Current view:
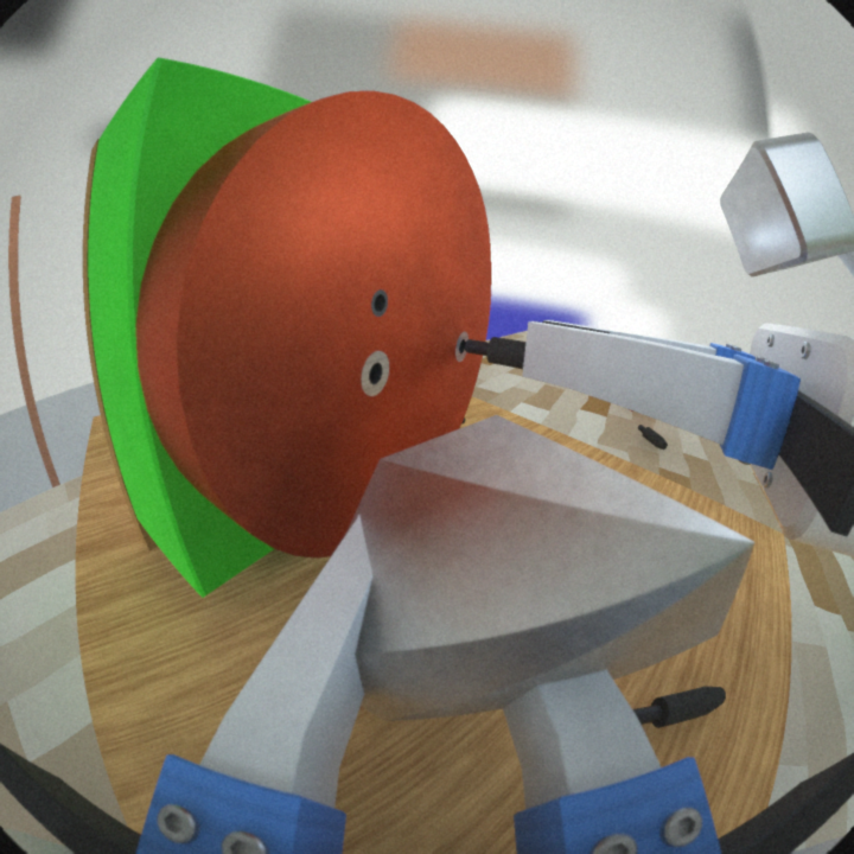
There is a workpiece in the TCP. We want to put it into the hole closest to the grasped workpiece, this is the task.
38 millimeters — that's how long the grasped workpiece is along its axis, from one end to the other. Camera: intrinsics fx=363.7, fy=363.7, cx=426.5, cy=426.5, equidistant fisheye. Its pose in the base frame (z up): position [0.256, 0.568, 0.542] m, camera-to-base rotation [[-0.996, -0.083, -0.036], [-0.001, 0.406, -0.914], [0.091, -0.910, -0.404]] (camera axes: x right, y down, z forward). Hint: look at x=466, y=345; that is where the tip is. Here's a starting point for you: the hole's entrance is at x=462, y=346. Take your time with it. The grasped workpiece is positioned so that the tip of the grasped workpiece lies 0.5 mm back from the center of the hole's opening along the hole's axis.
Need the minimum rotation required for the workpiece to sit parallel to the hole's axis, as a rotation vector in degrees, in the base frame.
[-2, -3, 4]

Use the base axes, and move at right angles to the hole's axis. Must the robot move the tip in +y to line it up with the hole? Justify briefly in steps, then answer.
Move down in the image ≈ 0.7 mm, along [0.10, 0.17, -0.98]
Move away from the camera ≈ -3.0 mm, along [-0.48, -0.85, -0.20]
y: 0.7 × 0.17 + -3.0 × -0.85 = 2.7 mm
Final answer: Yes

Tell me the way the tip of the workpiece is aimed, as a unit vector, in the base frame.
[0.83, -0.55, -0.06]

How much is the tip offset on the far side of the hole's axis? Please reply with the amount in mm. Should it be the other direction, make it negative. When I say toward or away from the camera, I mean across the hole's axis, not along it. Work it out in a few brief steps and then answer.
Tip at x=466, y=345, hole at x=462, y=346
Gap along the axis ≈ 0.5 mm
Pushed straight in, it lands at x=465, y=345
Its miss has a component of 2.9 px away from the camera
Scale that way ≈ 0.97 px/mm
Offset = 2.9 / 0.97 = 3.0 mm
Final answer: 3.0

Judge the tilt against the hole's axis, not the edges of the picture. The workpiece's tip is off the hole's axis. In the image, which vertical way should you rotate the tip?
Up

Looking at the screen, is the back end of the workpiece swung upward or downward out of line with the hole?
upward

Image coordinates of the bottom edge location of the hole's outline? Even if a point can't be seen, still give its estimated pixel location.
x=460, y=354

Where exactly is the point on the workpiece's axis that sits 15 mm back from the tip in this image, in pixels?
x=501, y=351

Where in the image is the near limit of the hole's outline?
x=459, y=346

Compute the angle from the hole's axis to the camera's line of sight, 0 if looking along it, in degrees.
68

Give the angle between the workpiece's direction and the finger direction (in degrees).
0

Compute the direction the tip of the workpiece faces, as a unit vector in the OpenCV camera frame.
[-0.84, -0.24, 0.49]

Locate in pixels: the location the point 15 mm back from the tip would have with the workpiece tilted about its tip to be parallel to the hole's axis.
x=502, y=353

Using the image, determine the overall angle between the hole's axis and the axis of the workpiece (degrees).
5
